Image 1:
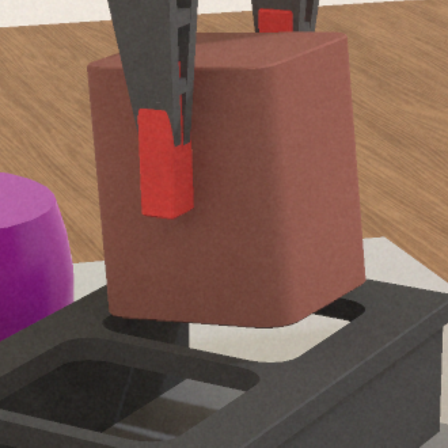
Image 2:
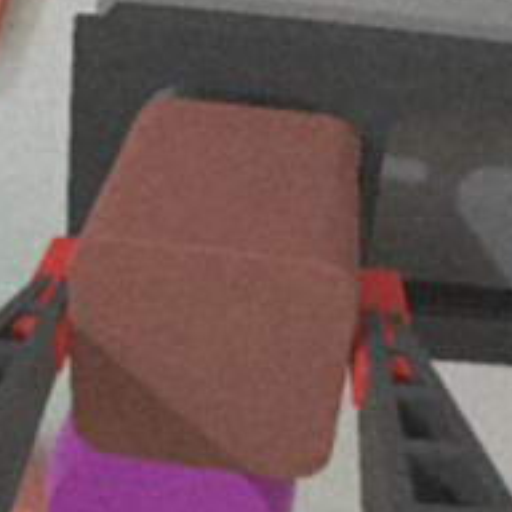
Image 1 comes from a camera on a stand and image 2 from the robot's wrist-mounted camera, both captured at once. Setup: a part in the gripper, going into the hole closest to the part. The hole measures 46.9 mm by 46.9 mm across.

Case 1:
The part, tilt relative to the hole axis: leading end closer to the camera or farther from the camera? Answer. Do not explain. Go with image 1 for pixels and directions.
closer
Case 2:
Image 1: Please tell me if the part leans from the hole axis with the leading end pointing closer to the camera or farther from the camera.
closer
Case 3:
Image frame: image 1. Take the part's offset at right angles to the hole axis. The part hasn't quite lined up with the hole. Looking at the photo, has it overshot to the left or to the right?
It has overshot to the right.
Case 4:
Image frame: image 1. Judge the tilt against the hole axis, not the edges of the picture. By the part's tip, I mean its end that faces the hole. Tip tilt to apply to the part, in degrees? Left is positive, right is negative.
+5.2°
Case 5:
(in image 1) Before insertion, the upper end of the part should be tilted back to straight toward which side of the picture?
Right
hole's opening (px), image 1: (234, 315)
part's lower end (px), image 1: (238, 297)
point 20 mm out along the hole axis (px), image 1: (235, 229)
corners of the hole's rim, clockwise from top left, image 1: (89, 327), (191, 270), (376, 304), (282, 367)
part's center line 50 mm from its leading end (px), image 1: (219, 76)
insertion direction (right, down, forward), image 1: [0.03, 0.97, 0.23]
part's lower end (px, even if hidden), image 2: (240, 204)
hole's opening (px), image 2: (245, 199)
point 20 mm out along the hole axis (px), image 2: (239, 237)
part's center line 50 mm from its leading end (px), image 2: (209, 347)
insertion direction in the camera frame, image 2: [0.08, -0.31, 0.95]
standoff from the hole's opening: 4.1 mm
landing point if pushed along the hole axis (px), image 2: (241, 197)
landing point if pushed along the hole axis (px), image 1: (238, 314)
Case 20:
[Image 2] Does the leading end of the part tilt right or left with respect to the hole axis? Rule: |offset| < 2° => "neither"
neither
